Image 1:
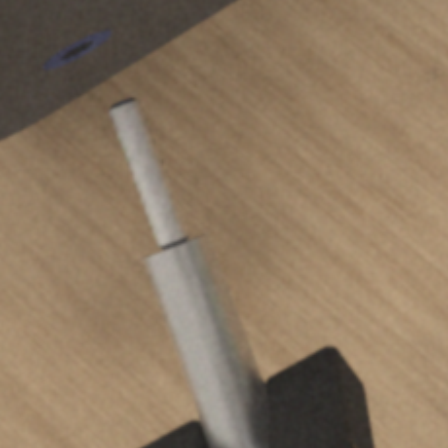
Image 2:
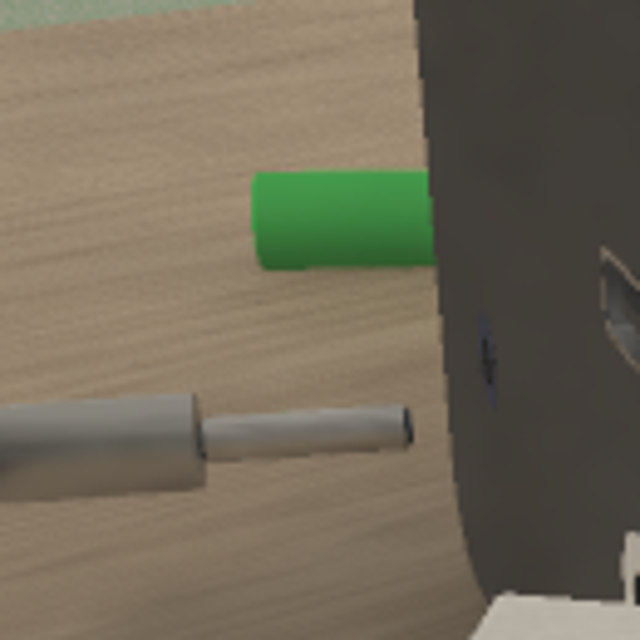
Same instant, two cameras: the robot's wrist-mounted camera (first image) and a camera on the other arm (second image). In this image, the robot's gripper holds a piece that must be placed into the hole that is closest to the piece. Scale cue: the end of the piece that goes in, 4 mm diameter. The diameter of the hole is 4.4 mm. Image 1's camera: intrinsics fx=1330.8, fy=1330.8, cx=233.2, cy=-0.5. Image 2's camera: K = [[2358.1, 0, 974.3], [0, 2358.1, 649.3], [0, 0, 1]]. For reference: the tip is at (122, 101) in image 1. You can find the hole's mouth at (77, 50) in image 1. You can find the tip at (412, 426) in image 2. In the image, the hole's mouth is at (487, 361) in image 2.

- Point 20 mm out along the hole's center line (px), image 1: (160, 202)
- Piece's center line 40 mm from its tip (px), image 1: (242, 428)
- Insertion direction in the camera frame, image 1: [-0.49, -0.86, 0.17]
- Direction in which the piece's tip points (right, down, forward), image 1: [-0.35, -0.93, 0.12]
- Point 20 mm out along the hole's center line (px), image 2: (253, 384)
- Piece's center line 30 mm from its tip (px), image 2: (53, 451)
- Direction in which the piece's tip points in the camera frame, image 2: [0.98, -0.09, 0.19]
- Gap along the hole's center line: 7.1 mm
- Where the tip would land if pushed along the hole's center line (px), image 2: (492, 417)
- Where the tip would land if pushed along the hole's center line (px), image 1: (94, 49)
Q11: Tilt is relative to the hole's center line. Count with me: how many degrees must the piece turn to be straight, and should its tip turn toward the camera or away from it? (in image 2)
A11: 9 degrees, away from the camera.
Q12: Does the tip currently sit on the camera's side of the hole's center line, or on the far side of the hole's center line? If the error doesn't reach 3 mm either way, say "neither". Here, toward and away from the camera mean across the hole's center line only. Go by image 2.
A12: neither
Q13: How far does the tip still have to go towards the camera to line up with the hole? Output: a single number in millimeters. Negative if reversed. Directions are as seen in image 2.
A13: +1.4
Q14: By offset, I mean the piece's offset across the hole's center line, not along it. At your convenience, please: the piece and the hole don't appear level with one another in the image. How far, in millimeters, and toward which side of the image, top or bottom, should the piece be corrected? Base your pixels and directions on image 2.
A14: Toward the top, 4.9 mm
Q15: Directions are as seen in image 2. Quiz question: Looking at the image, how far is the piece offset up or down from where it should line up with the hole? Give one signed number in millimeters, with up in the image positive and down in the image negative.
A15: -4.9 mm
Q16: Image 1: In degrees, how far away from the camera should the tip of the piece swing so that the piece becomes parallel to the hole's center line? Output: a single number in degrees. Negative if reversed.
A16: +4
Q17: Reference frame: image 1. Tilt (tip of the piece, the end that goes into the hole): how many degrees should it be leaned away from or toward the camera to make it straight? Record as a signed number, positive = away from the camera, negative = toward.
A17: 4°
